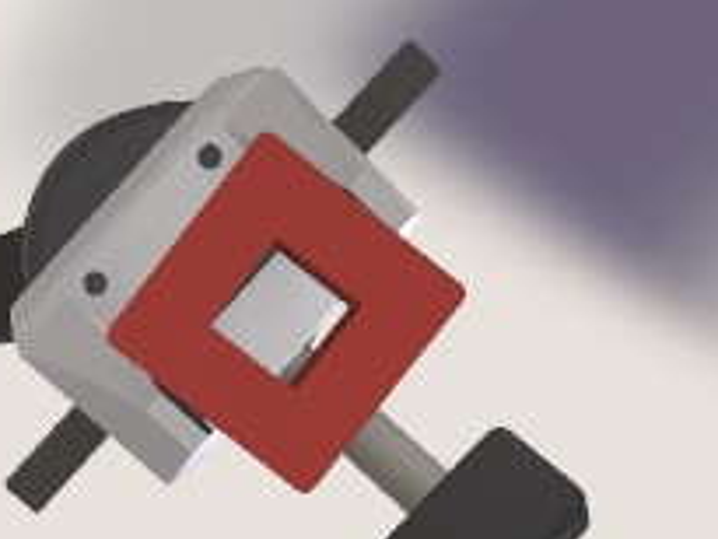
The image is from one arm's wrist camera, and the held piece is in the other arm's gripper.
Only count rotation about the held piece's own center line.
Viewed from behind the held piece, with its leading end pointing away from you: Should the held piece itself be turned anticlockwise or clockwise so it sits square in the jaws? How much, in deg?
5° anticlockwise
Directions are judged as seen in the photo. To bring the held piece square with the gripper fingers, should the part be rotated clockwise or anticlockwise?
clockwise
